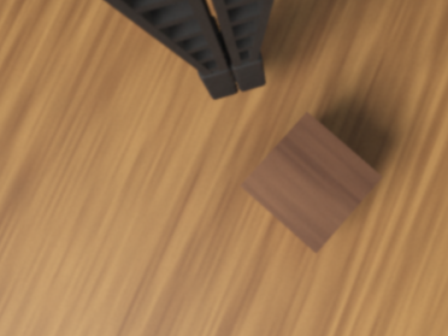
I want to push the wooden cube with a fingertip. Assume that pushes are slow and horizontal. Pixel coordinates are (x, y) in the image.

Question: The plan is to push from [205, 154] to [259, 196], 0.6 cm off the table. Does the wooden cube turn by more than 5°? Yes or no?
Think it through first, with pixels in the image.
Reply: In the image, it goes mostly right.
The center of mass is at [309, 185].
The push's line passes below the center of mass.
Pushing right, below the center of mass, turns it counterclockwise.
Answer: Yes
